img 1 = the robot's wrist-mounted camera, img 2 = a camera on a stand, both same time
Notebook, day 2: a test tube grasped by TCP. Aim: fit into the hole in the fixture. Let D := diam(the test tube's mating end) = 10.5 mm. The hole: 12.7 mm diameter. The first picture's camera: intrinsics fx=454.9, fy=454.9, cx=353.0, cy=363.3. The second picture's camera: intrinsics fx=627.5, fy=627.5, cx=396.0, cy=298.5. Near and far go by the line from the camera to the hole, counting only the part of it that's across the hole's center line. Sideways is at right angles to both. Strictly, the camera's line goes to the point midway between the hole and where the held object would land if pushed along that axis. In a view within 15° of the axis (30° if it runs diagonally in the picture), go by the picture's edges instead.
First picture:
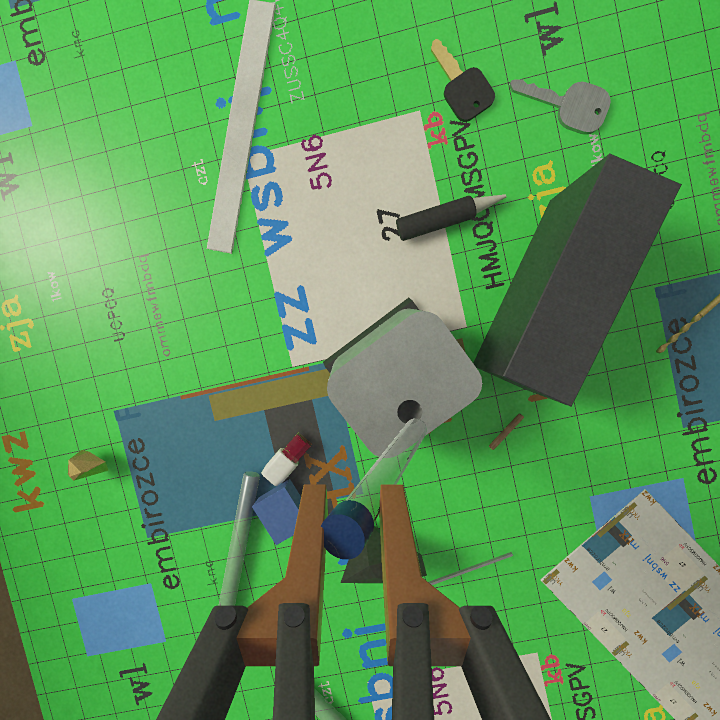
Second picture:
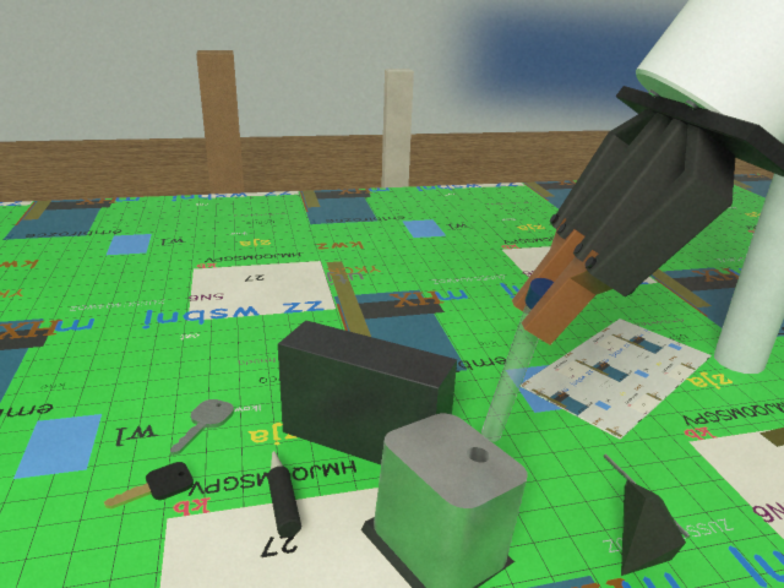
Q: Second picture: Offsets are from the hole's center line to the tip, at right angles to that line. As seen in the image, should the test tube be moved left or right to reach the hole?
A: Left
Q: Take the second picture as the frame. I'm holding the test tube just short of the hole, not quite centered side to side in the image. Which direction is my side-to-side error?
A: Rightward.
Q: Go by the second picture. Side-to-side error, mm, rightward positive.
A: 4.3 mm
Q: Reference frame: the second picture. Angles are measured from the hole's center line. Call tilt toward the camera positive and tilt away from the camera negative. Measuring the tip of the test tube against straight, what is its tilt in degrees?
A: -17.8°
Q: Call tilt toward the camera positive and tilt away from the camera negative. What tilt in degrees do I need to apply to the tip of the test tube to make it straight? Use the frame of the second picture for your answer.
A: +17.8°
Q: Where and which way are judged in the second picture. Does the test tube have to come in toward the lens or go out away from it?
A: in
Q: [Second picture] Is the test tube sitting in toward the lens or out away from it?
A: out
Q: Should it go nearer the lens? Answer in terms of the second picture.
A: Yes
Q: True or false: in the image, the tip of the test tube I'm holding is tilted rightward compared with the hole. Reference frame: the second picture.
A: False
